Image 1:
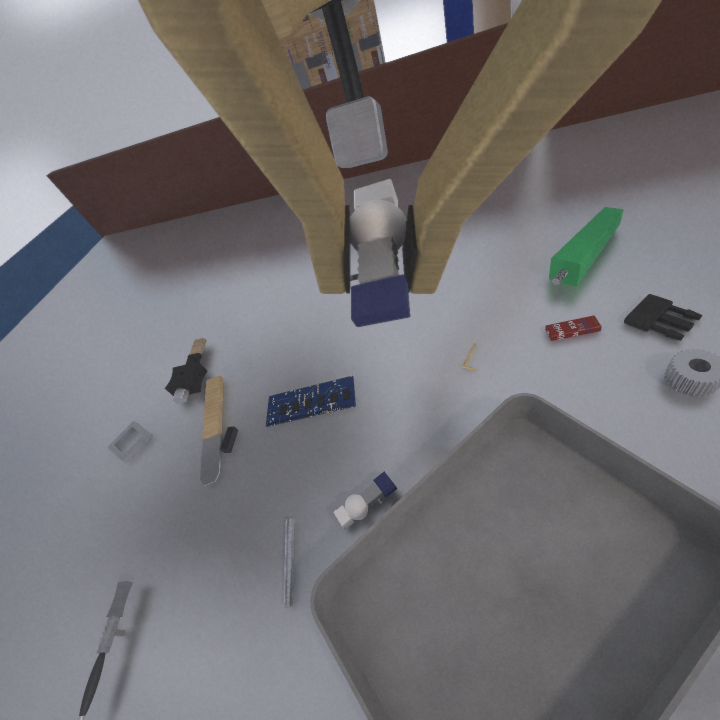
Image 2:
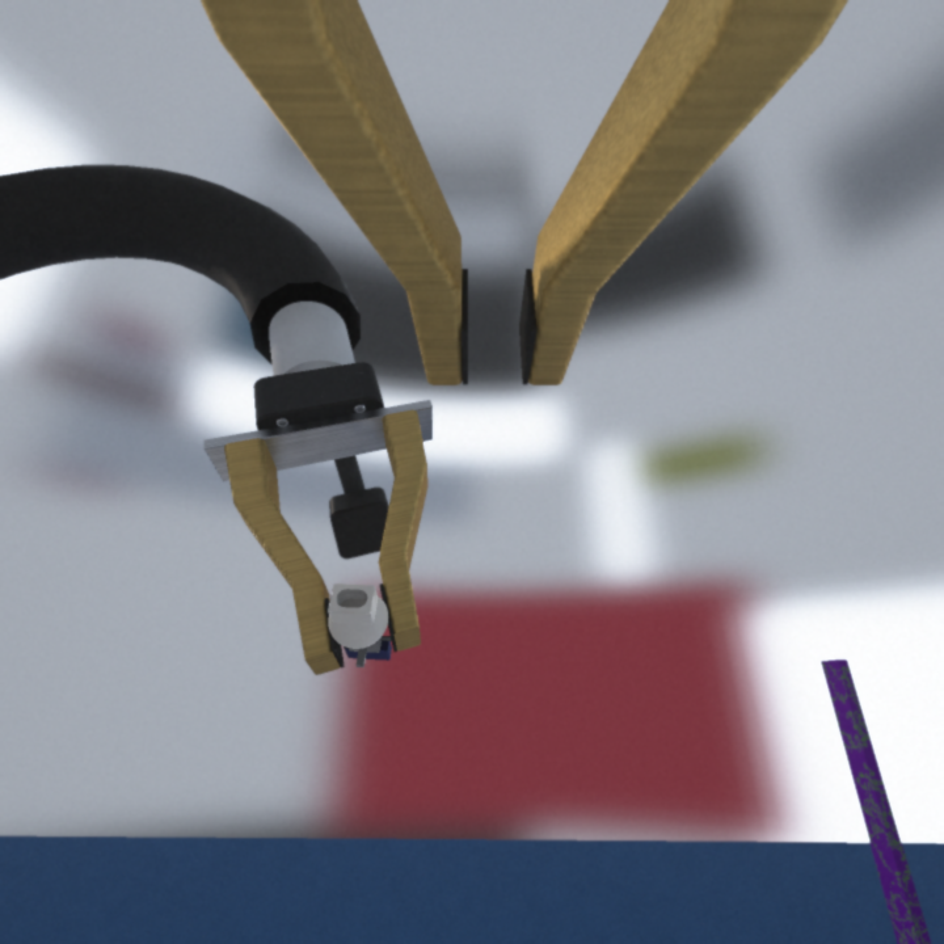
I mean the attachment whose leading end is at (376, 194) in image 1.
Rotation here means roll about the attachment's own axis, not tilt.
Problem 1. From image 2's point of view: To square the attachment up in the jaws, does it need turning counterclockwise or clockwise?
counterclockwise

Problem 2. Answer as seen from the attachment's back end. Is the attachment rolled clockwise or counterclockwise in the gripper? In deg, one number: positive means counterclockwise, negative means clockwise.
20

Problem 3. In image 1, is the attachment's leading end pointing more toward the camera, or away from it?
away
